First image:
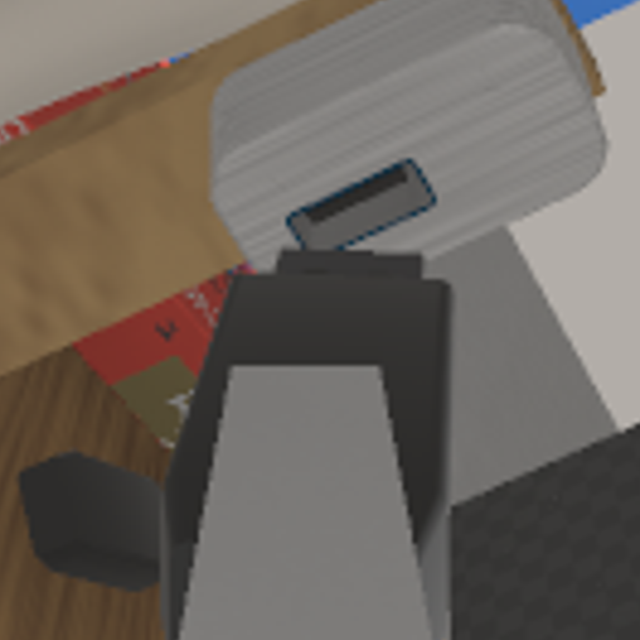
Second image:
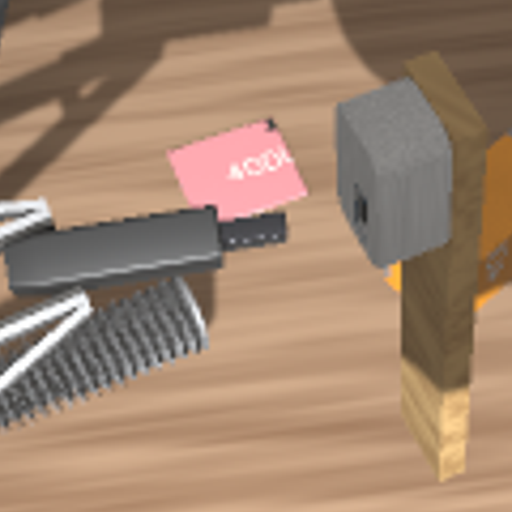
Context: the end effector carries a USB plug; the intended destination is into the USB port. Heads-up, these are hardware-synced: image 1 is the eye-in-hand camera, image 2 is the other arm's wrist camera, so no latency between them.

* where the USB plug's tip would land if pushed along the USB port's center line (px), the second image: [353, 199]

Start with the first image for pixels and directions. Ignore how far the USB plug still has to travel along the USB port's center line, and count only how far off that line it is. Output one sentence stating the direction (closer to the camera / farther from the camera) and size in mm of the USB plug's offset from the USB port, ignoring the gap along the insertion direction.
The USB plug is 3.0 mm closer to the camera.

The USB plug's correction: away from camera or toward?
Away from the camera.

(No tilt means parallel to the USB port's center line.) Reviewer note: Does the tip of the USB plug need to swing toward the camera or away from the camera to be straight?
The tip needs to swing 15° toward the camera.
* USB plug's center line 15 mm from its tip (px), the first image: [338, 352]
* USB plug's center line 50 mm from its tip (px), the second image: [14, 270]

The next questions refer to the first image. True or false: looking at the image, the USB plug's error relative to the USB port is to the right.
False
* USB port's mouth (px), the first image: [361, 210]
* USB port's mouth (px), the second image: [360, 212]
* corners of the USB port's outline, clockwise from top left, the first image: [288, 219], [410, 161], [434, 201], [313, 258]
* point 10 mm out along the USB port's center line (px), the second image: [311, 232]
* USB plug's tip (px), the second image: [285, 226]
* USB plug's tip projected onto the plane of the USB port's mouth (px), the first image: [343, 183]
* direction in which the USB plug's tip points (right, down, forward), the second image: [0.98, -0.16, 0.10]

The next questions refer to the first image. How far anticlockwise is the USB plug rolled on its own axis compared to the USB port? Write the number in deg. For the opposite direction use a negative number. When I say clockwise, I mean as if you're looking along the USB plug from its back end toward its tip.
-28

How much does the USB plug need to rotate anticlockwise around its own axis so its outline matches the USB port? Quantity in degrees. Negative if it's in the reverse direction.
28
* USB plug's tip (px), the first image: [351, 275]
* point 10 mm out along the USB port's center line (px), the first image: [368, 278]

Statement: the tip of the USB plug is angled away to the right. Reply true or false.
true

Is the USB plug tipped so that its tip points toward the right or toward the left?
Its tip points toward the right.

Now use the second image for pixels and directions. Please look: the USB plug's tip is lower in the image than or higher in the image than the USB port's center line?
higher
